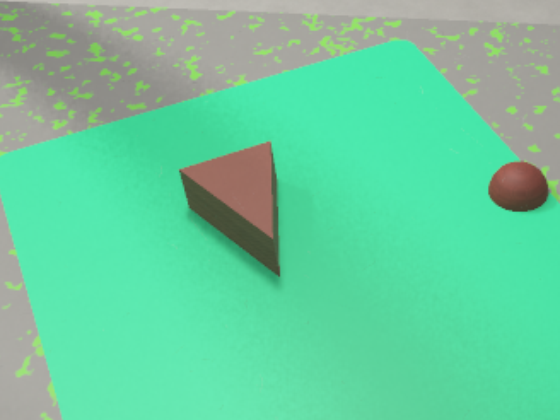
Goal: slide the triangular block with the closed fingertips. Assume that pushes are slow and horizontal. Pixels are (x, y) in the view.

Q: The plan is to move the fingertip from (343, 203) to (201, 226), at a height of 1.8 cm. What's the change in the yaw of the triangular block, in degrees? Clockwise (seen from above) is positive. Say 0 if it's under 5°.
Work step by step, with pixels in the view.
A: In the view, it goes mostly left.
The center of mass is at (244, 200).
The push's line passes below the center of mass.
Pushing left, below the center of mass, turns it clockwise.
Answer: 61
